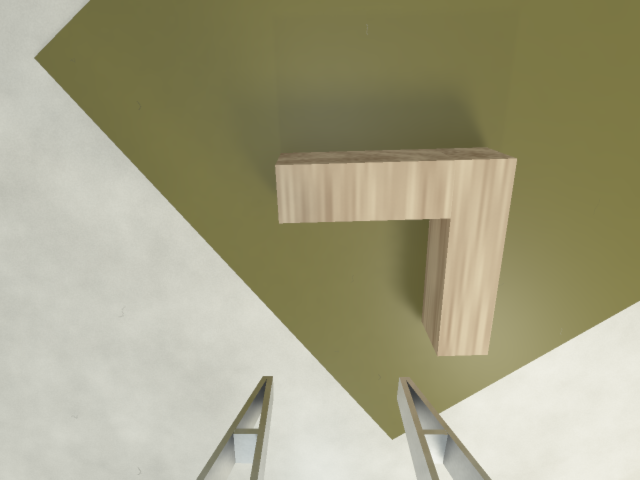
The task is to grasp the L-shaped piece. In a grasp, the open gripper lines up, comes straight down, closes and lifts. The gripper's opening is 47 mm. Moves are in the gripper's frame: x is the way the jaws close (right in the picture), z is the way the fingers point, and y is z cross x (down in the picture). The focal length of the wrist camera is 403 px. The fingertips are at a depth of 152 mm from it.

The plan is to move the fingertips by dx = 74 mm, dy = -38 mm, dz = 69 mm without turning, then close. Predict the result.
It's held firmly, and lifts cleanly.

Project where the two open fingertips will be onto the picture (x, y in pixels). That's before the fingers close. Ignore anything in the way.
(431, 232) and (523, 234)
